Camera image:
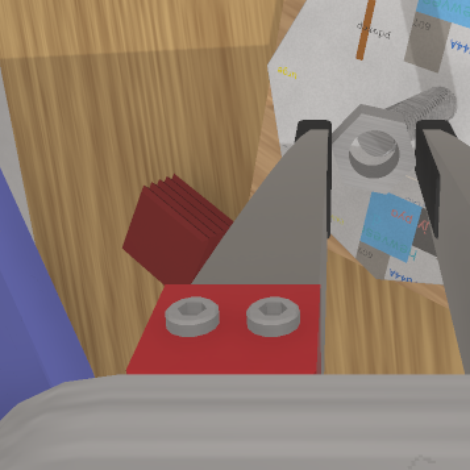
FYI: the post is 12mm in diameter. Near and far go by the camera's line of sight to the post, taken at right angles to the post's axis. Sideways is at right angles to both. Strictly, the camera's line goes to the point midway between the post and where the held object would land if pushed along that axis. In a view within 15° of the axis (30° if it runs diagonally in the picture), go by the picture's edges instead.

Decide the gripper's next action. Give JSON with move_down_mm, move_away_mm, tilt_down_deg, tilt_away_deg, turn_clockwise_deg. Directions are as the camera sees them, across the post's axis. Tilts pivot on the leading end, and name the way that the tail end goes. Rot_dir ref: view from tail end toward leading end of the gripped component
{"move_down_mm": -1.2, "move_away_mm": 1.8, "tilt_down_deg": -16, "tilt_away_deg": 26, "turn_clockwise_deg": 0}
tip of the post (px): (374, 136)
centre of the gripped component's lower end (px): (372, 142)
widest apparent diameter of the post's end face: 42 px
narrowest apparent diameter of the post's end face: 36 px
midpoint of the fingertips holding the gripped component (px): (373, 146)
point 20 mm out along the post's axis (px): (337, 155)
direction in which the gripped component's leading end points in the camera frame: [0.00, -0.29, 0.96]
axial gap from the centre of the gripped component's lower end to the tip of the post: 0.0055 m
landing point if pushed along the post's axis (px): (382, 137)
